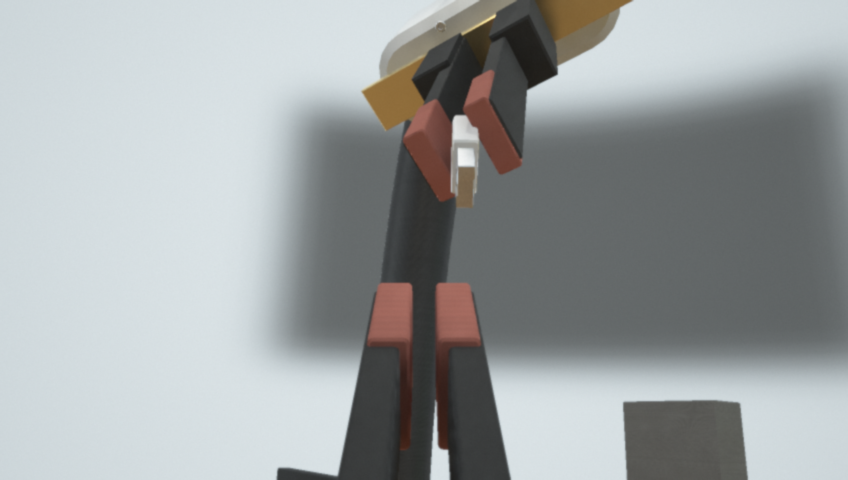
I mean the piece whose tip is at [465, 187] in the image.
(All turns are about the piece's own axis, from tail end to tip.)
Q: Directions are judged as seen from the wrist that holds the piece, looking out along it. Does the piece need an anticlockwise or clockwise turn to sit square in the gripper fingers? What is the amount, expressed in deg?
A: Clockwise, 32 degrees

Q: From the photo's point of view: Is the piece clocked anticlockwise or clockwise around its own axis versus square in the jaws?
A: Clockwise

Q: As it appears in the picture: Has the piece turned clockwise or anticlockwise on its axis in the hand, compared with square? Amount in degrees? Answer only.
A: Clockwise, 32 degrees

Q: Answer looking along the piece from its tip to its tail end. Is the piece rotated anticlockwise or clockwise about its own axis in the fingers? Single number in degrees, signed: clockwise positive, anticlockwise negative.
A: 32
